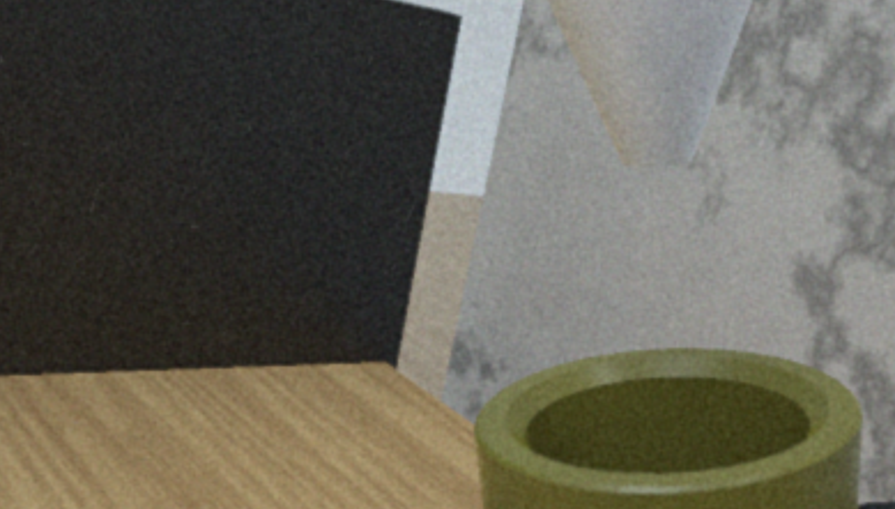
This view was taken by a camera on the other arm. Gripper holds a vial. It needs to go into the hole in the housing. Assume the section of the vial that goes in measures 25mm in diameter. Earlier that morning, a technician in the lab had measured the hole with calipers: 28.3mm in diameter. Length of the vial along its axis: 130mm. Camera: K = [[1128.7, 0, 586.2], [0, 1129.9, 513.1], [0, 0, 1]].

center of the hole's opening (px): (665, 407)
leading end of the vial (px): (657, 161)
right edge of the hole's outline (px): (809, 401)
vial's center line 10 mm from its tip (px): (653, 41)
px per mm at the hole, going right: 10.1
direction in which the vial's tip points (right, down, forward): [0.06, 0.90, 0.44]
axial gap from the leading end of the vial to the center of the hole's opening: 24 mm
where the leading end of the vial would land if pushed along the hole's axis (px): (665, 407)
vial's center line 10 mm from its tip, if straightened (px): (653, 41)
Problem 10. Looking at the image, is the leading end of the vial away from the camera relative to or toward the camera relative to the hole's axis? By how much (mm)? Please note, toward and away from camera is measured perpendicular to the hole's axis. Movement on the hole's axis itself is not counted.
0 mm
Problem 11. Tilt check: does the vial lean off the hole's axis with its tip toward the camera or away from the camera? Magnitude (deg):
0°
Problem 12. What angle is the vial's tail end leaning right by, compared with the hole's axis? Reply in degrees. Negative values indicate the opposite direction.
0
